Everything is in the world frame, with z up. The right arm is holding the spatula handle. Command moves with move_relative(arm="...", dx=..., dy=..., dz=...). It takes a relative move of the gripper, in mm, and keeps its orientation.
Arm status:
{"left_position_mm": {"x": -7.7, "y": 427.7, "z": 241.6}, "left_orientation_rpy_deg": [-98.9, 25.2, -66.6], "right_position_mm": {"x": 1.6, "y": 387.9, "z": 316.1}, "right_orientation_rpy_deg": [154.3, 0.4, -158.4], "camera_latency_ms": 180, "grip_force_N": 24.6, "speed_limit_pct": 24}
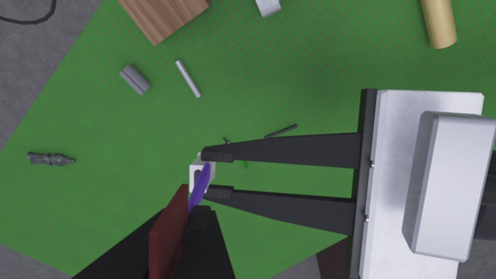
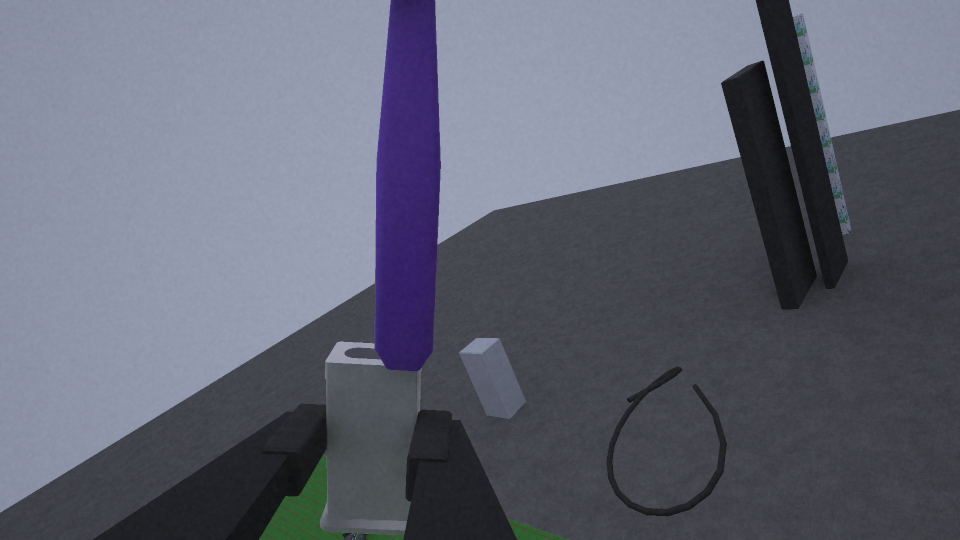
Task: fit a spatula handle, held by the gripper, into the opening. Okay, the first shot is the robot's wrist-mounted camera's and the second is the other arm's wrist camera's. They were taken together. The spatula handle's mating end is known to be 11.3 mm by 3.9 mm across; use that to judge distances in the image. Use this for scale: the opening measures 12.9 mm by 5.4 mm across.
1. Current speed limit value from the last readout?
24%
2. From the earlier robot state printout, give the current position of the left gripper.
{"x": -7.7, "y": 427.7, "z": 241.6}
